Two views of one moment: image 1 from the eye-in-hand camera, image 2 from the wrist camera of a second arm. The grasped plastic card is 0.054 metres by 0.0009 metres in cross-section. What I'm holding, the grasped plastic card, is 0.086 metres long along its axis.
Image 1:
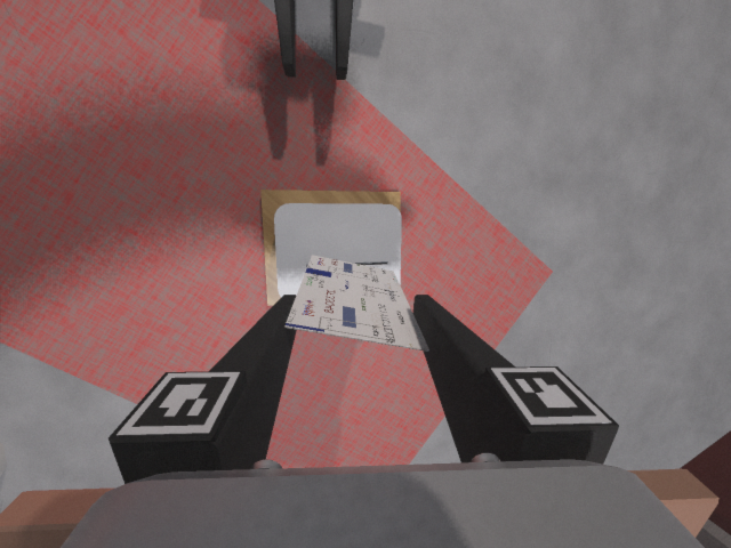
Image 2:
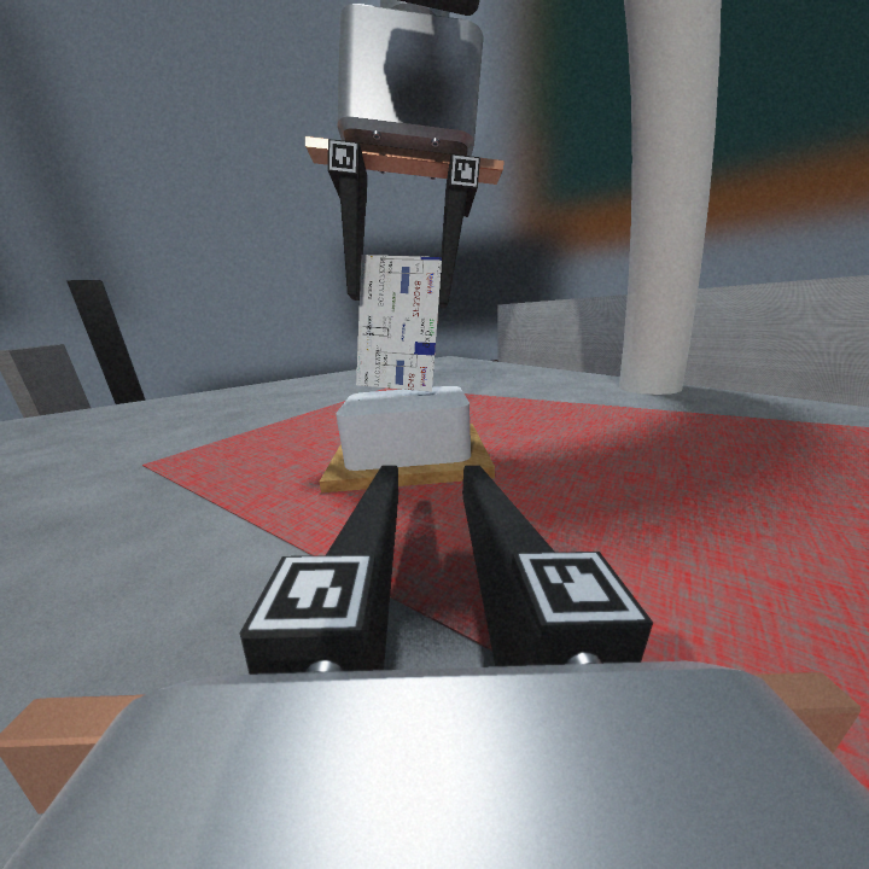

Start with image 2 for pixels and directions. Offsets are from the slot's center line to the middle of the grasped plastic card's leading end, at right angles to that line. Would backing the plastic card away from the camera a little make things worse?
No
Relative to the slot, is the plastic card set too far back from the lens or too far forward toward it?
Too far forward toward the lens, 1.5 mm.
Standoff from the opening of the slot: 6.5 mm
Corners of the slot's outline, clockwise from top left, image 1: [308, 265], [386, 262], [386, 264], [308, 267]
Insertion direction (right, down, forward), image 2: [0.07, 0.94, 0.34]
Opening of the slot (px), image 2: [398, 396]
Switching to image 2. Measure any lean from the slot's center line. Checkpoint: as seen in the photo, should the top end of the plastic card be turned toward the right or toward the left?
left
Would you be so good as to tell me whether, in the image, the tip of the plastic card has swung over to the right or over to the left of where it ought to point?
It has swung 9° over to the left.
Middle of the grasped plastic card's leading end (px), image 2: [393, 388]
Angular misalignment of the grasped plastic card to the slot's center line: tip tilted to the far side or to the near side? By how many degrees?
Near side, 9°
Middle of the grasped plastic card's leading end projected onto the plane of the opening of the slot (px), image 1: [351, 262]
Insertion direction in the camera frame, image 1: [-0.20, -0.17, 0.97]
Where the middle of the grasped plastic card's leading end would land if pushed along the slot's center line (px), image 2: [394, 397]
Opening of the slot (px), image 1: [348, 264]
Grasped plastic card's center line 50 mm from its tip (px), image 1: [355, 296]
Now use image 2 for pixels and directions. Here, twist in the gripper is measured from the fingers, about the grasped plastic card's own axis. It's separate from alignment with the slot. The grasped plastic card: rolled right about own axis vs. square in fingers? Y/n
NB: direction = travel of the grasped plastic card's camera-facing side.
No
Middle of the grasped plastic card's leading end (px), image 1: [353, 263]
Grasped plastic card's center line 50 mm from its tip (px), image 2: [397, 313]
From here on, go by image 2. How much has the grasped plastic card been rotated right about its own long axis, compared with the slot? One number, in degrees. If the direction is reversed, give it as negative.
-12
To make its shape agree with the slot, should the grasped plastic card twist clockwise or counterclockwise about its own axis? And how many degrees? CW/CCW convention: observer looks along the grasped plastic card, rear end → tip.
Counterclockwise, 12°
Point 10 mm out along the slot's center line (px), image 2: [396, 382]
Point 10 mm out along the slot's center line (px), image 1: [350, 267]
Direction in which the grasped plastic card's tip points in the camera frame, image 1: [-0.05, -0.34, 0.94]
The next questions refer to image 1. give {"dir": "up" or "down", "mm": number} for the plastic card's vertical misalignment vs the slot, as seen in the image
{"dir": "up", "mm": 1.7}
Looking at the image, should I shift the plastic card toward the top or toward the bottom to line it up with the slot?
Shift it toward the bottom of the image.
